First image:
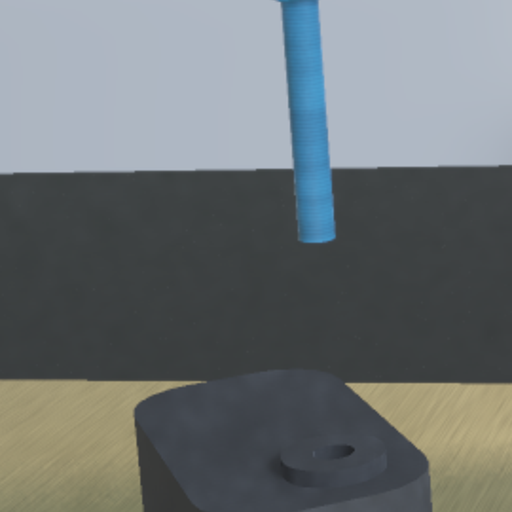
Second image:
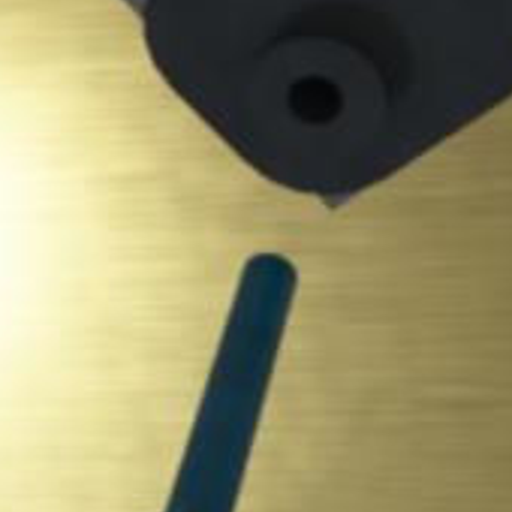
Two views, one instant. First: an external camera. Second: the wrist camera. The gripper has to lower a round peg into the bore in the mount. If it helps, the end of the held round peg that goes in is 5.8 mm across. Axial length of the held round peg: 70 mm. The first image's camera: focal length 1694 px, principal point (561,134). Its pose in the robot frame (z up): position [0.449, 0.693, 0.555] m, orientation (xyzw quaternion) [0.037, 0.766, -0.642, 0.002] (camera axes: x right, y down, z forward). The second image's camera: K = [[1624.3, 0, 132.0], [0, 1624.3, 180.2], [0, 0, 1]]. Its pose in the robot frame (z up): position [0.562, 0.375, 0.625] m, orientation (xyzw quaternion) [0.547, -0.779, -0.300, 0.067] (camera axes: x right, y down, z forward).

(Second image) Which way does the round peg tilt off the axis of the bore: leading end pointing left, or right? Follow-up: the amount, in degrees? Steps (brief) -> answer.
Leading end at (270,275)
30 mm back along its center line: (208,480)
If it were straight, that would be at (216,477)
The difference has a component of 7.1 px left
At about 11.52 px/mm, that's 7.1 / 11.52 = 0.6 mm
Its back end leans asin(0.6 / 30) = 1° that way, so its leading end points right
So: right, 1°
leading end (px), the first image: (317,238)
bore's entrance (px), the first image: (333,451)
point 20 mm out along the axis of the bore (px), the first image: (324,333)
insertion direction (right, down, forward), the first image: [0.05, 0.98, 0.18]
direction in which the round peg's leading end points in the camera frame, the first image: [0.04, 0.98, 0.20]
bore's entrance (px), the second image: (315,100)
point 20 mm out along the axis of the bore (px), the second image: (291,191)
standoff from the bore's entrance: 35.6 mm
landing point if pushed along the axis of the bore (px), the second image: (316,100)
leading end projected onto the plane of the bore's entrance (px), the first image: (333,451)
